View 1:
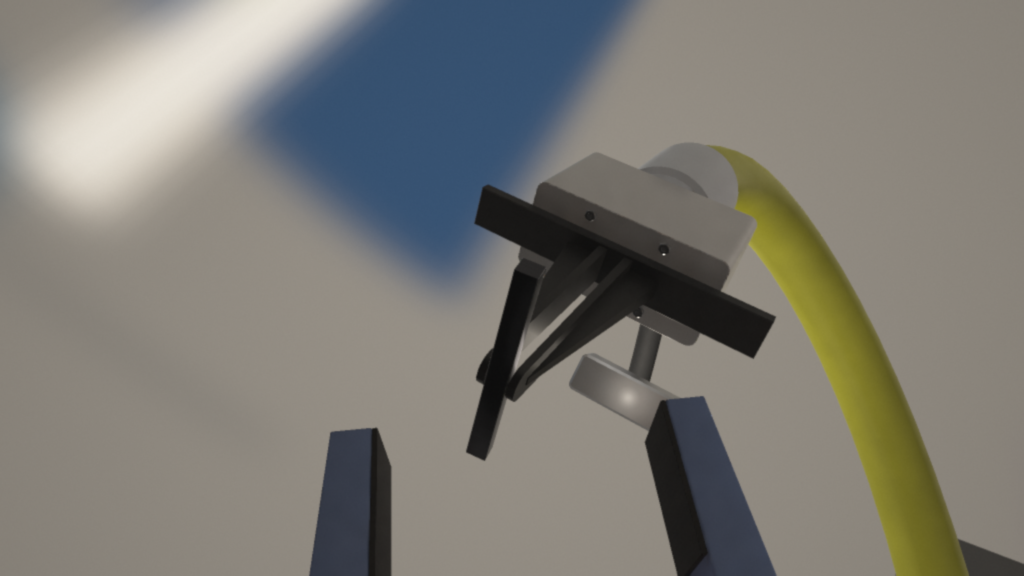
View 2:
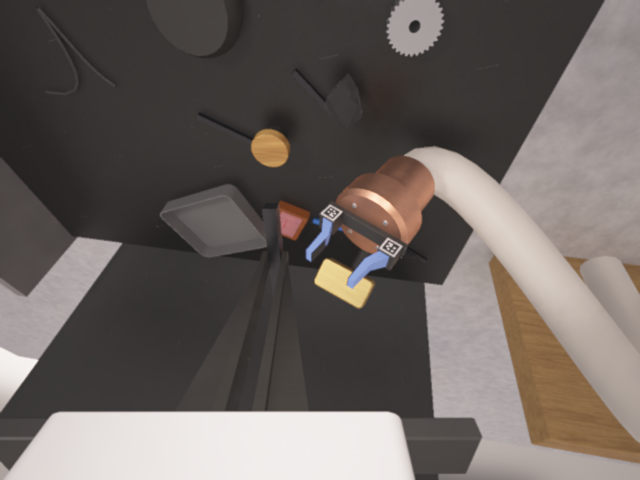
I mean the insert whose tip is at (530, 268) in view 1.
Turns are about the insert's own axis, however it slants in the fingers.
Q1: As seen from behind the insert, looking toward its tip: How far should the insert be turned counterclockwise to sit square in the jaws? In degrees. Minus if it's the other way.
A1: 9
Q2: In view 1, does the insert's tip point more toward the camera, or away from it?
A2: toward
